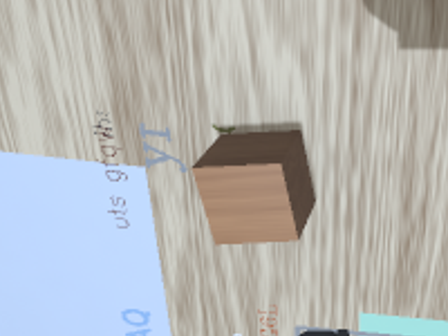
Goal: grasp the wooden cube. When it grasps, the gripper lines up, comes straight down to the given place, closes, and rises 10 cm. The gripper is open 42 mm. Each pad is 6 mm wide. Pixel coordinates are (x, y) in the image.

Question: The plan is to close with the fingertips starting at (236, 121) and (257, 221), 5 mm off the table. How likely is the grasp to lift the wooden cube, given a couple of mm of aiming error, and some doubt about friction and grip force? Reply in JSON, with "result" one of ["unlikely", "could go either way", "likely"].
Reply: {"result": "likely"}
